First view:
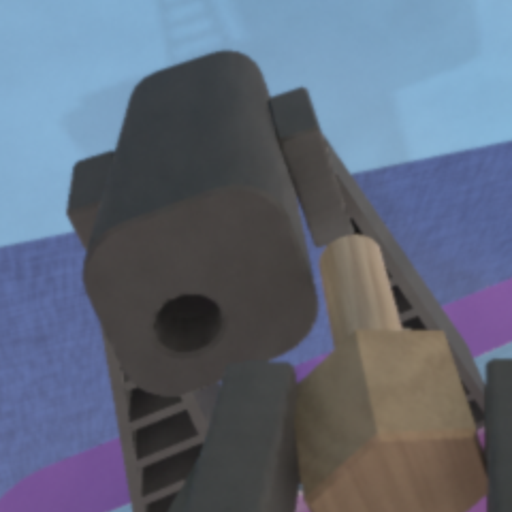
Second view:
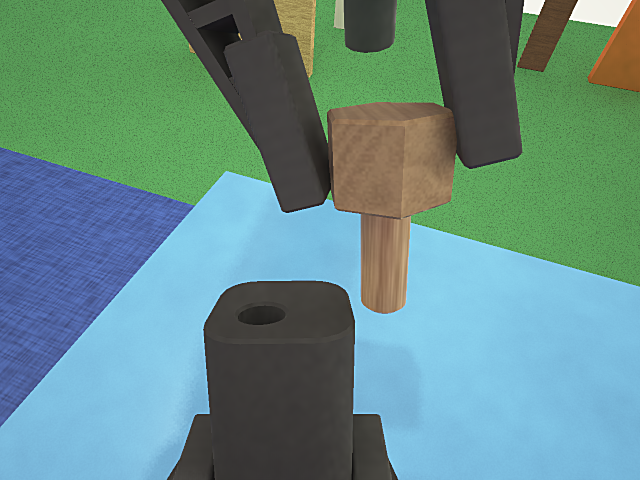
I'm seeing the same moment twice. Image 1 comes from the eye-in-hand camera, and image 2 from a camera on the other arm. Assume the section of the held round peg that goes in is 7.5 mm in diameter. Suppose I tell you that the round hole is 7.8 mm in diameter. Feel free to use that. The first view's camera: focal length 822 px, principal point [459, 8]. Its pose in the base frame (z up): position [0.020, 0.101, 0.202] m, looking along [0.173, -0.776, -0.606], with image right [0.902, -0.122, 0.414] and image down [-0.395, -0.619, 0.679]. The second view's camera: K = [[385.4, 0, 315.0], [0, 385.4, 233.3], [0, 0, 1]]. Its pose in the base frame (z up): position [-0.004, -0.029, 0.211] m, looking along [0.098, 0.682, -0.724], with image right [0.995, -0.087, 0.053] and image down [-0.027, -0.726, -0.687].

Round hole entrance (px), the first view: [188, 325]
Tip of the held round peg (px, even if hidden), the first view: [348, 254]
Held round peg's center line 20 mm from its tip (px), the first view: [380, 390]
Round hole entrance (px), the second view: [261, 312]
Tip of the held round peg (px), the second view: [383, 303]
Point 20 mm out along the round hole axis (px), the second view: [257, 191]
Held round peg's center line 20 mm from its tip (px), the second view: [386, 191]
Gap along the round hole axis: 0.8 mm
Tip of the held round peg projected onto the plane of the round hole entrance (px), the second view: [382, 307]
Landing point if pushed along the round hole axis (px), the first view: [347, 251]
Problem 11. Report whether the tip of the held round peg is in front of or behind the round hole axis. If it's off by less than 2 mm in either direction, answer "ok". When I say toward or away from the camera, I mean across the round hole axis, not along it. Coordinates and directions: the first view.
In front
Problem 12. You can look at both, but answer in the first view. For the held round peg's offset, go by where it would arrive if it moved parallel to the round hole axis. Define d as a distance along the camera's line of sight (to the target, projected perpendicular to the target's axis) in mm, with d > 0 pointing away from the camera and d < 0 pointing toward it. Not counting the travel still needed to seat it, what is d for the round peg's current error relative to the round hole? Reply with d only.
-5.8
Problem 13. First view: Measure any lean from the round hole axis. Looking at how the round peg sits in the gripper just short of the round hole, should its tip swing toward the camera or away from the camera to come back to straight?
Its tip should swing 13° away from the camera.
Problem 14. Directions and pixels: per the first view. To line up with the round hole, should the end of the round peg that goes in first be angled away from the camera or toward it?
away
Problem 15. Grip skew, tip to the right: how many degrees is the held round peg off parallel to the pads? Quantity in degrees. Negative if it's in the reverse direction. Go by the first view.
-15
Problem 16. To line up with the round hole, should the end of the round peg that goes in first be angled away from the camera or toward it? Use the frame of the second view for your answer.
toward
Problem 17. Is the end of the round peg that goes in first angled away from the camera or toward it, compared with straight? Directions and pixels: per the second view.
away
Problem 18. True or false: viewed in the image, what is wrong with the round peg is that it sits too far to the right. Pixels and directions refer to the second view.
True
